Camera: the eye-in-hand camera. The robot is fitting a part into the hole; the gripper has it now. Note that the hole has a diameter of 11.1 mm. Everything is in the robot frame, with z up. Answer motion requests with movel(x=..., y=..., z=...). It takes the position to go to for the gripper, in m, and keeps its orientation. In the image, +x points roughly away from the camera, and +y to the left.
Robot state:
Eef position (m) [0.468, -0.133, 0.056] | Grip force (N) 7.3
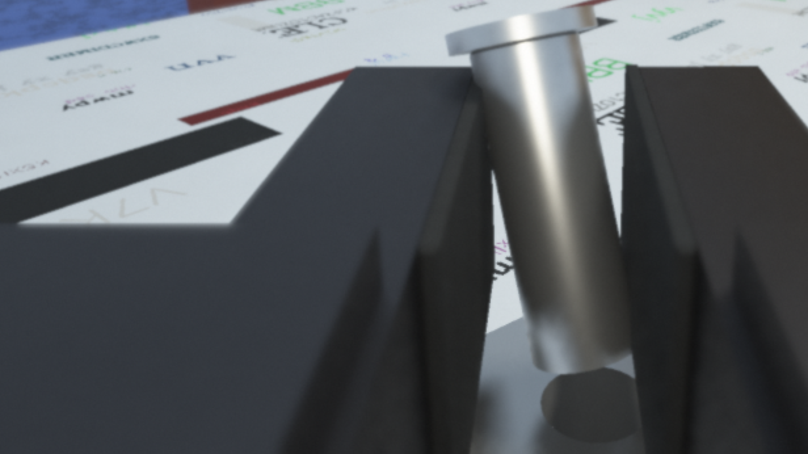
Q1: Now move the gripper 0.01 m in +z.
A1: movel(x=0.468, y=-0.133, z=0.066)

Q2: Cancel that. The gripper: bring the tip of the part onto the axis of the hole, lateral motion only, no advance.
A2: movel(x=0.468, y=-0.134, z=0.056)
